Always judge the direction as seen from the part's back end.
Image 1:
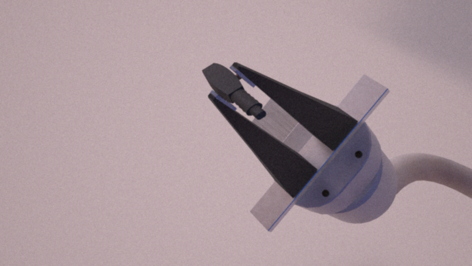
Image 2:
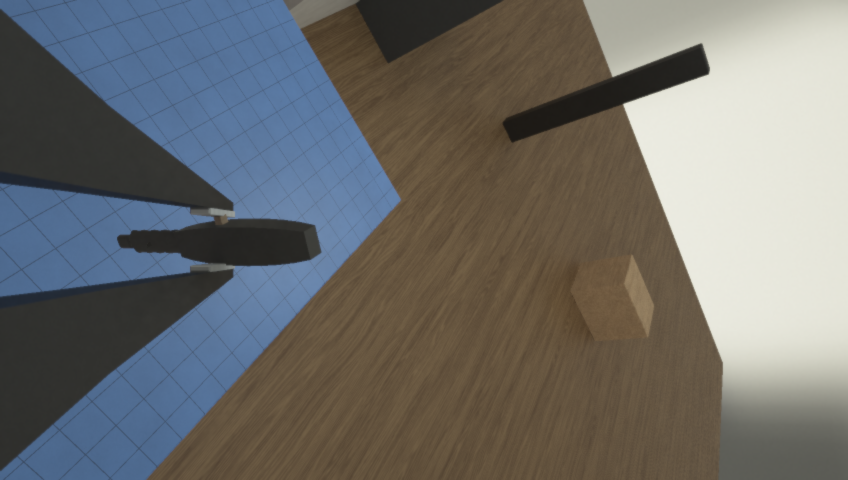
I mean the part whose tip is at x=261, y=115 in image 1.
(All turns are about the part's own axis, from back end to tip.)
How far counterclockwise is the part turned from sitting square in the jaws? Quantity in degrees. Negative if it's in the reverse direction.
21
